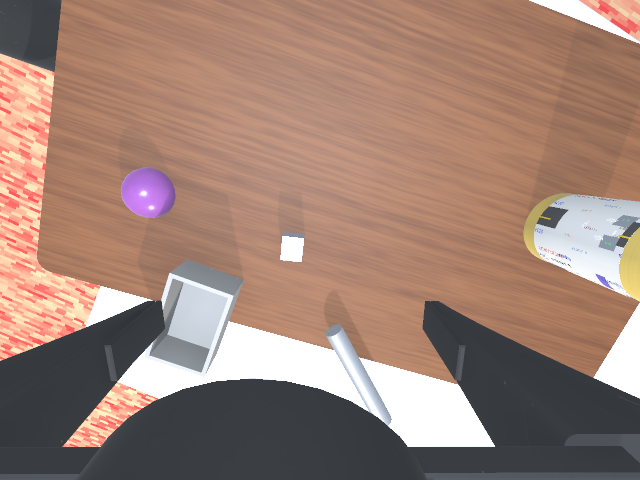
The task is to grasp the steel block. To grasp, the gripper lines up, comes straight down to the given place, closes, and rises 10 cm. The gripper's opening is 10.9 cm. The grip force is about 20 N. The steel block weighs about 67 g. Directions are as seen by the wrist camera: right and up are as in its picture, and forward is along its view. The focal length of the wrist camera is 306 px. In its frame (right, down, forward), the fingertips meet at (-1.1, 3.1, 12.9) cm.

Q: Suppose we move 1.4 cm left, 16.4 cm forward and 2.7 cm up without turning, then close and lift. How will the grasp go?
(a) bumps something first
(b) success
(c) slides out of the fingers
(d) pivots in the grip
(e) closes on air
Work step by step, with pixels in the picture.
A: Open fingertips: (236, 243) and (351, 244)
Their height above the table: 1.2 cm
Way in: clear.
The fingers overlap it by 0.6 cm from their tips.
Width at the pads: 2.1 cm
Once gripped, the pads press on it head-on.
Weight: about 67 g
Center of mass: (292, 246), 0.3 cm horizontally from the middle of where it's gripped
The pads can hold that.
Answer: b
